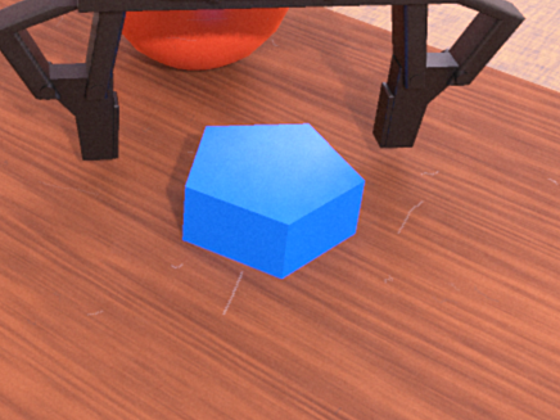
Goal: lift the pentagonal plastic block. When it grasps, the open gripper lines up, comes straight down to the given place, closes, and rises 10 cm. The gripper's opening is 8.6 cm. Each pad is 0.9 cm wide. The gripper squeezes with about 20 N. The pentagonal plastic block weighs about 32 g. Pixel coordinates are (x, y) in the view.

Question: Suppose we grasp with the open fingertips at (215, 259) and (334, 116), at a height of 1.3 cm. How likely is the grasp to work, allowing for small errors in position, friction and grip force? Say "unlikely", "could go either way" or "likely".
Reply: likely
